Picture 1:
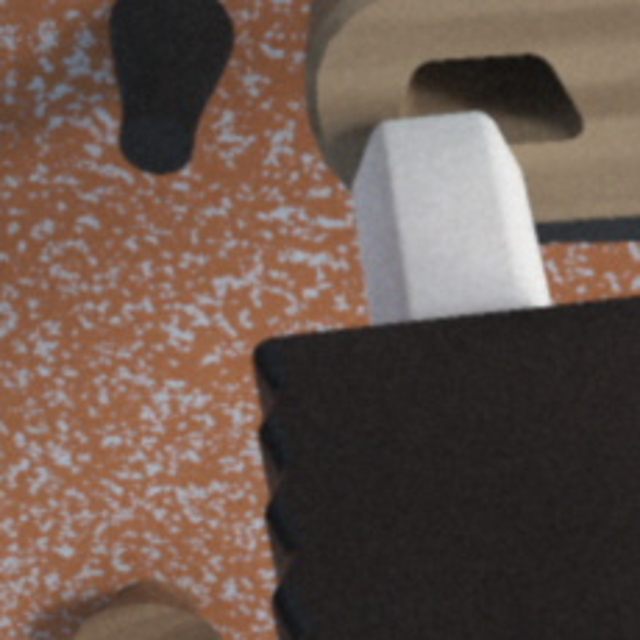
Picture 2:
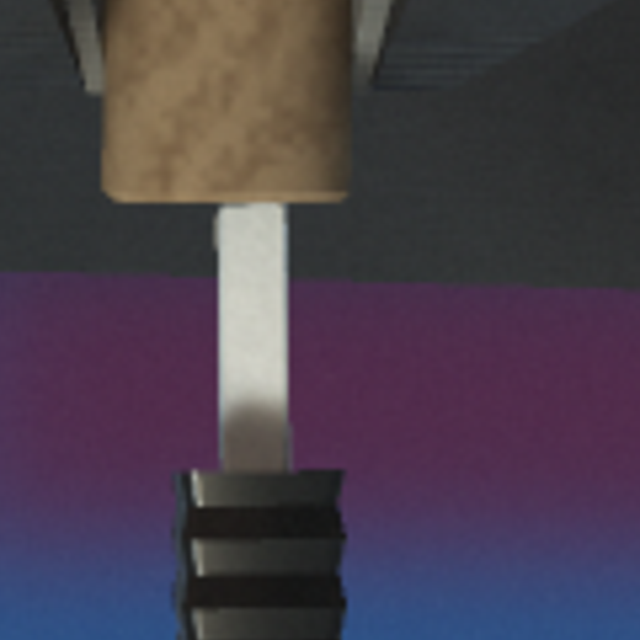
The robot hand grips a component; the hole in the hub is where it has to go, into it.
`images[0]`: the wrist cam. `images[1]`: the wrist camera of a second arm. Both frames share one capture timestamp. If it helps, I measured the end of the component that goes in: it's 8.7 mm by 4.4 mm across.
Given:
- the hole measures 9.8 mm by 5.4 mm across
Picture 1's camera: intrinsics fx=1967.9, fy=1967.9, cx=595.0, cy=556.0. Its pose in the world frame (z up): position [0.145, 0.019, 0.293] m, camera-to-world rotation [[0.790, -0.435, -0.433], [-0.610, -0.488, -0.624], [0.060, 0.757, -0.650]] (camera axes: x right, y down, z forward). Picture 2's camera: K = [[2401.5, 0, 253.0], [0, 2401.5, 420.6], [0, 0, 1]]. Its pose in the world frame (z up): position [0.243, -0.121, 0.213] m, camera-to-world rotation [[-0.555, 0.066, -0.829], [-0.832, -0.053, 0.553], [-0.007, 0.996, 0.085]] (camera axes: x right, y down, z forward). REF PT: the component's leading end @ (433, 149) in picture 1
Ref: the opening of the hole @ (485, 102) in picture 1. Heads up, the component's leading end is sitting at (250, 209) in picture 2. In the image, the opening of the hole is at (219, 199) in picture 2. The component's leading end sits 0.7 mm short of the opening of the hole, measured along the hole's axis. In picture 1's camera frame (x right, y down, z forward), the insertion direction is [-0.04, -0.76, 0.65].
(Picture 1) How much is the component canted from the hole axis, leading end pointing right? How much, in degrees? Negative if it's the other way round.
-7
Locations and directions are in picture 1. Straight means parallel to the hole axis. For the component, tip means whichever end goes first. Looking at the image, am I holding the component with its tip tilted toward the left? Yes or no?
Yes
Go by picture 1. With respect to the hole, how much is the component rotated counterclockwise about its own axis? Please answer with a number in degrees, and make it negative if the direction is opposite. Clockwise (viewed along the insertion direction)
-3
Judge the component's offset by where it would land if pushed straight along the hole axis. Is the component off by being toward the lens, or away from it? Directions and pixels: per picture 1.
Away from the lens, 2.5 mm.
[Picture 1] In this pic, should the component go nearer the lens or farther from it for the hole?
Nearer
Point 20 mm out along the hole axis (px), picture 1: (485, 382)
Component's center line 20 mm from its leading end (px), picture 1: (484, 432)
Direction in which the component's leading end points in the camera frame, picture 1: [-0.17, -0.76, 0.63]
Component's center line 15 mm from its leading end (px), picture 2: (253, 425)
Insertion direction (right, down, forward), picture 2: [0.01, -0.99, -0.11]
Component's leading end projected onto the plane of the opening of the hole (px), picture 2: (250, 199)
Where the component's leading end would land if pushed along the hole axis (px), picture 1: (434, 141)
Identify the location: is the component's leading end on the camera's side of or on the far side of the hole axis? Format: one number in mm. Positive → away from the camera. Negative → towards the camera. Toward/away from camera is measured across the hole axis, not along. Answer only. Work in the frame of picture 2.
+2.9
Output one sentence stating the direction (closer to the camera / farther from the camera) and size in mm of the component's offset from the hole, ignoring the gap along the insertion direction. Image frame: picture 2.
The component is 2.9 mm farther from the camera.
